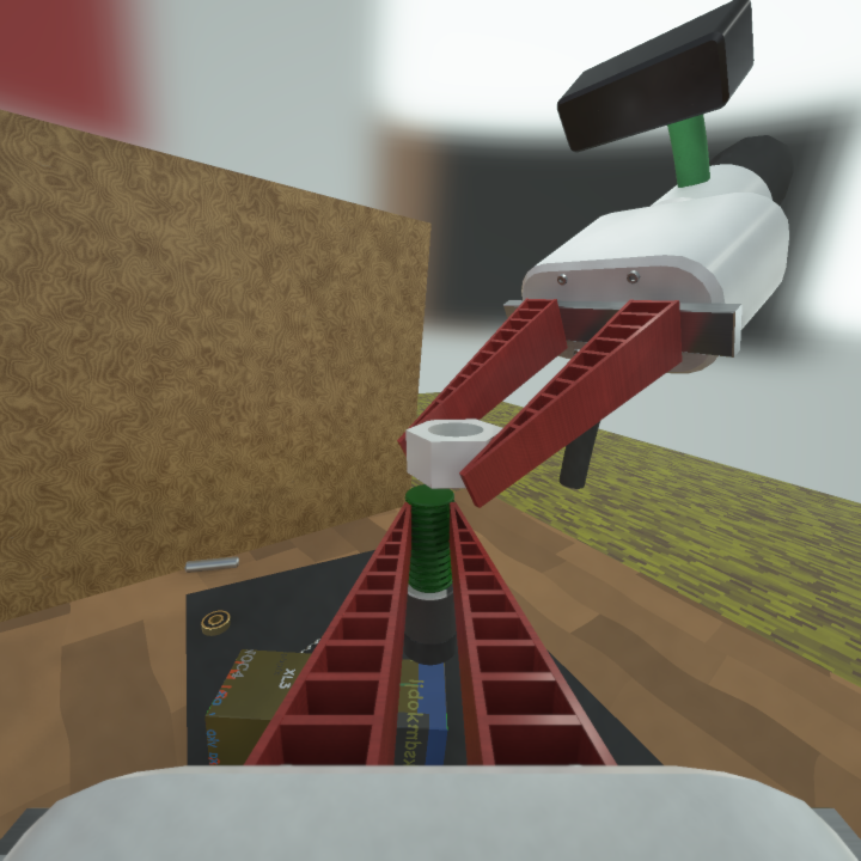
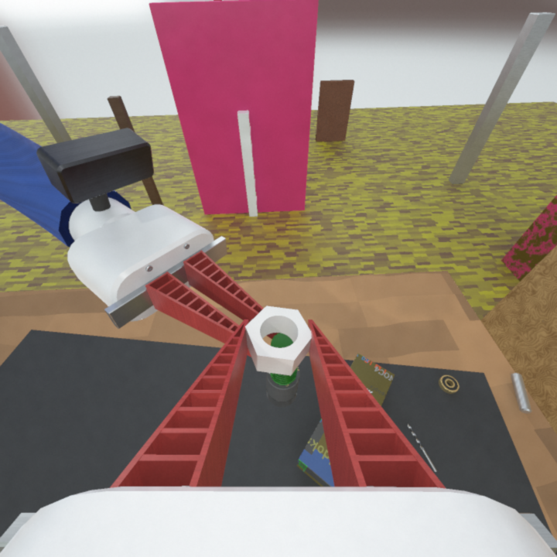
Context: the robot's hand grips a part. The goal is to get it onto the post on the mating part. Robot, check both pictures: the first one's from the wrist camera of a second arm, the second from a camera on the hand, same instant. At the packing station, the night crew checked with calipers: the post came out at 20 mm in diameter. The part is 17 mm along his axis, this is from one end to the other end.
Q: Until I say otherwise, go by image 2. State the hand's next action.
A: Move the part 5 mm right and 8 mm away from the camera. Then slide it straight on.
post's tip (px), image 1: (429, 493)
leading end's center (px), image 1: (455, 472)
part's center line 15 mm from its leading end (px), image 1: (455, 434)
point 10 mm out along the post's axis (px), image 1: (429, 469)
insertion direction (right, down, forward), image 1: [0.00, 0.96, 0.28]
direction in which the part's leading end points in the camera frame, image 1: [0.01, 0.97, 0.25]
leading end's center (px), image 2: (277, 347)
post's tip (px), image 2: (285, 344)
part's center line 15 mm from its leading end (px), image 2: (278, 332)
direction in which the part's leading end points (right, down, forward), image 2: [-0.07, 0.71, 0.70]
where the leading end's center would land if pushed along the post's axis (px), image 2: (276, 355)
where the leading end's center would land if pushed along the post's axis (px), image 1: (455, 493)
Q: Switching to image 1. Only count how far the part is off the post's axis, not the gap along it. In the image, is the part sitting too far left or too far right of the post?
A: Right
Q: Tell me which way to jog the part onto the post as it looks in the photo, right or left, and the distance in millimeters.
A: Left, 10 millimeters
